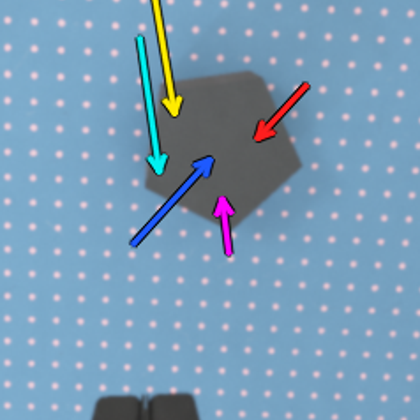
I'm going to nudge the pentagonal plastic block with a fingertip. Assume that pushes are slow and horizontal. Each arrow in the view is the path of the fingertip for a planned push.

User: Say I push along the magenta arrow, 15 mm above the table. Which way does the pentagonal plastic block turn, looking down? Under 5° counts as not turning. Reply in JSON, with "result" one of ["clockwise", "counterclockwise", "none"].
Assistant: {"result": "none"}
